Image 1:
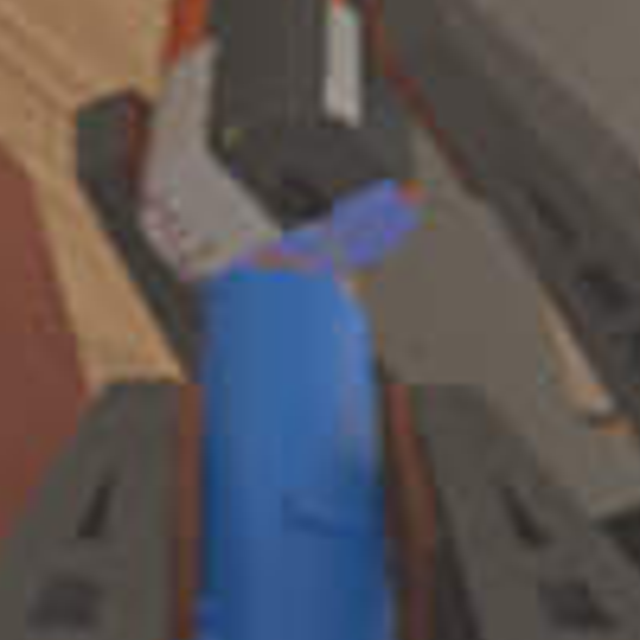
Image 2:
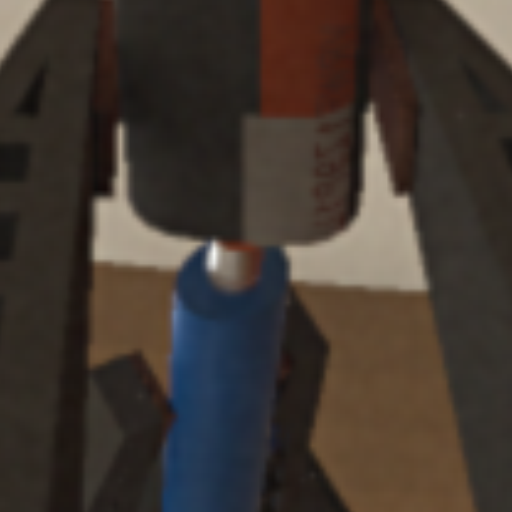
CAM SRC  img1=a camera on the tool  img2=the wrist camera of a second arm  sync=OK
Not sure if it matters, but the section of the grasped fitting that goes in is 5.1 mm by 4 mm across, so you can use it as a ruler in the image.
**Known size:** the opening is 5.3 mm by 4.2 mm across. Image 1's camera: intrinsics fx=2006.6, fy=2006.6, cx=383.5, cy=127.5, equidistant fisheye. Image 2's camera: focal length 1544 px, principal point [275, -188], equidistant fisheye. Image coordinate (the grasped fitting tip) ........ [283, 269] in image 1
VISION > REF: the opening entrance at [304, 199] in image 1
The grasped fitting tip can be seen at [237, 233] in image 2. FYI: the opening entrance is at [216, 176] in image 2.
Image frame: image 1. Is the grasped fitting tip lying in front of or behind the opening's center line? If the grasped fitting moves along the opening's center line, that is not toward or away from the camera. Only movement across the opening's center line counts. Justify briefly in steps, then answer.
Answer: Image 1: tip at [283, 269], opening at [304, 199]
Image 2: tip at [237, 233], opening at [216, 176]
Let g be the gap along the axis, d the offset away from image 1's camera, and s the offset to the right in image 1
s ≈ -1.4 mm
In image 1 it looks 5.4 mm out along the axis: 0.64 g + 0.77 d + 0.01 s = 5.4
In image 2 it looks 1.9 mm across the axis (right is positive): 0.51 d - 0.86 s = 1.9
Solving: g = 6.8 mm, d = 1.4 mm
Answer: Behind
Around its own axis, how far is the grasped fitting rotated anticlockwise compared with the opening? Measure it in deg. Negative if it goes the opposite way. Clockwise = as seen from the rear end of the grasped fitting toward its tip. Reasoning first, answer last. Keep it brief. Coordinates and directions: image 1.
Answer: Across its tip, its midline runs from [252, 259] to [313, 278]
Matched to the opening, that would run from [263, 248] to [302, 289]
So it's rolled about 30° anticlockwise
Answer: 30
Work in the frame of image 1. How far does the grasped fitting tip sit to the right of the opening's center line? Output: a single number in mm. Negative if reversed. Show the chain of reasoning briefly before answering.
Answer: Tip at [283, 269], opening at [304, 199]
Gap along the axis ≈ 6.8 mm
Pushed straight in, it lands at [286, 211]
Its miss has a component of 17.9 px to the left
Scale that way ≈ 12.75 px/mm
Offset = 17.9 / 12.75 = 1.4 mm
Answer: -1.4
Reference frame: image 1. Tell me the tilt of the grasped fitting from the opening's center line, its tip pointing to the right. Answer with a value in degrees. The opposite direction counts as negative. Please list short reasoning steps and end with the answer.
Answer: Tip at [283, 269]
30 mm back along its center line: [293, 562]
If it were straight, that would be at [267, 575]
The difference has a component of 25.1 px to the right
At about 15.39 px/mm, that's 25.1 / 15.39 = 1.6 mm
Its rear end leans asin(1.6 / 30) = 3° that way, so its tip points to the left
Answer: -3
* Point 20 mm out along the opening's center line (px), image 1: [296, 381]
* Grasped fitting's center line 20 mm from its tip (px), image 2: [224, 370]
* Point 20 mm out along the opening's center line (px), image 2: [219, 325]
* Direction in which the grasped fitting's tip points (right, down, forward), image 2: [0.08, -0.87, -0.49]
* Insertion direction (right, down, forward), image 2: [0.01, -0.88, -0.48]
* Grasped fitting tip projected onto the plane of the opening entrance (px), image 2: [237, 179]
